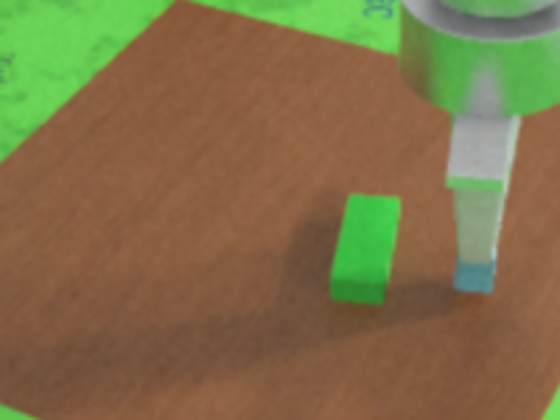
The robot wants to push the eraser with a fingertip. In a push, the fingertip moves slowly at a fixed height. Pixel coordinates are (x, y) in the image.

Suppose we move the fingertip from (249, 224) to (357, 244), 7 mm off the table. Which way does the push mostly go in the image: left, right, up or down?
right

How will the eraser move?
It slides along with almost no turn.
